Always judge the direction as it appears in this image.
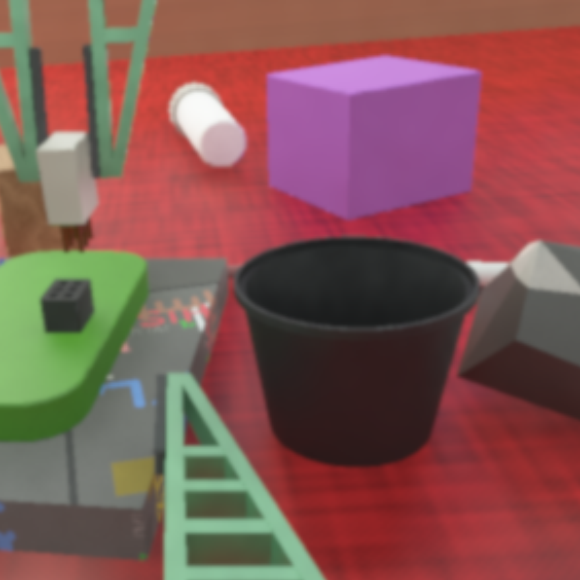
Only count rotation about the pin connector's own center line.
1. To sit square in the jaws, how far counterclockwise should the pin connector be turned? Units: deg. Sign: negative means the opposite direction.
13
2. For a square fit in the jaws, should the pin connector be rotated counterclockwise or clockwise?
Counterclockwise
